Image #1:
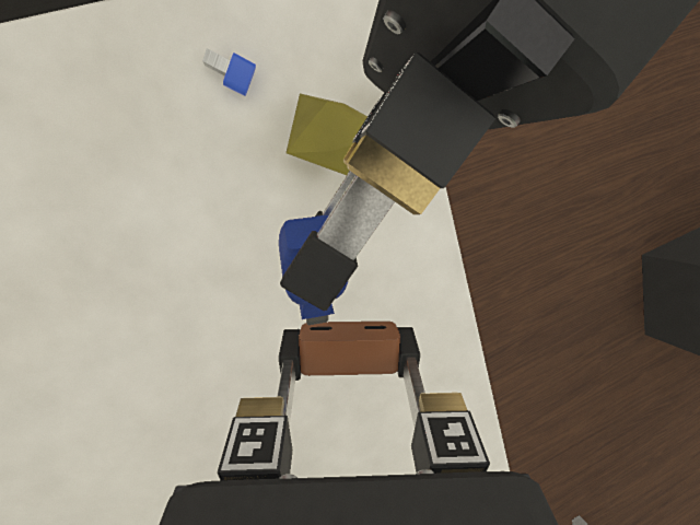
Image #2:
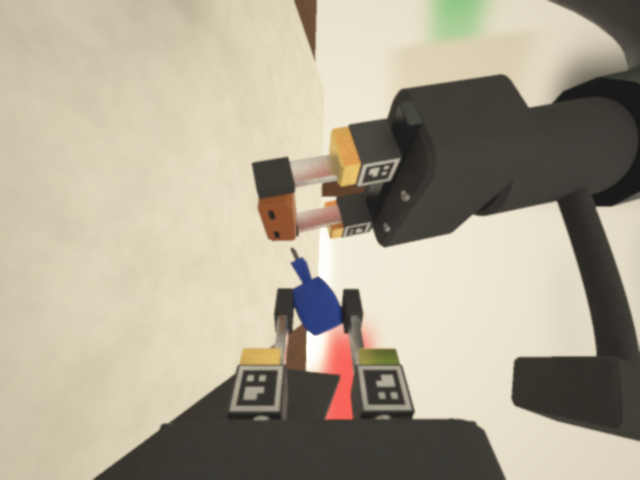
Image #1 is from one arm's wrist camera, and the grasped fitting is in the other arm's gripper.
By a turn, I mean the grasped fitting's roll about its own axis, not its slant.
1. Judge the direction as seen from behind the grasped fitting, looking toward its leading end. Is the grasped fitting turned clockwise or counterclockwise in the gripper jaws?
counterclockwise
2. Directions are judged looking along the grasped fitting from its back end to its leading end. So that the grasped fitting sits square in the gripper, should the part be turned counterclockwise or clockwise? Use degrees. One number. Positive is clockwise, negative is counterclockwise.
12
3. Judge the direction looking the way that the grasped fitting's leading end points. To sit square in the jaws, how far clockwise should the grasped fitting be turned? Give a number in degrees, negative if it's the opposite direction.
12
